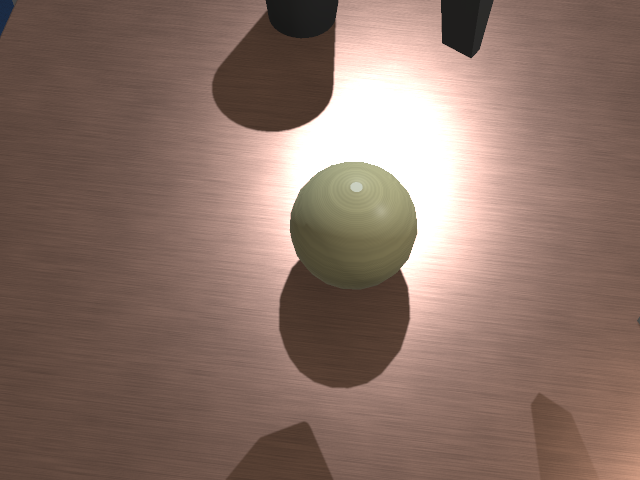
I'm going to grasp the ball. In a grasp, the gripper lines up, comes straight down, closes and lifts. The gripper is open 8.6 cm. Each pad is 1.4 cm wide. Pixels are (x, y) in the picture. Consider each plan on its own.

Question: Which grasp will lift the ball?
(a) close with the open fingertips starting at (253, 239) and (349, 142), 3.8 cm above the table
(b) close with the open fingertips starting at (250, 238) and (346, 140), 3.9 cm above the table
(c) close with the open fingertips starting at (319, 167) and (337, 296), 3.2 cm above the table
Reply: (c)

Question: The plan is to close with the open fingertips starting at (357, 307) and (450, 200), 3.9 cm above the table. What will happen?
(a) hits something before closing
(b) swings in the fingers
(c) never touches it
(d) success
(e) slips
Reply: e

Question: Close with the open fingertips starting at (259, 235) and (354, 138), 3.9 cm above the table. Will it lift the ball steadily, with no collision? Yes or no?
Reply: No

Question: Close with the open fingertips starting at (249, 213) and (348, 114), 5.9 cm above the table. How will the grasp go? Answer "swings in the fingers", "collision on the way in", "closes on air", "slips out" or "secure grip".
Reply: closes on air

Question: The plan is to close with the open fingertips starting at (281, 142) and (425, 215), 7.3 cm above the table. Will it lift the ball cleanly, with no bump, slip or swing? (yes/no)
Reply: no
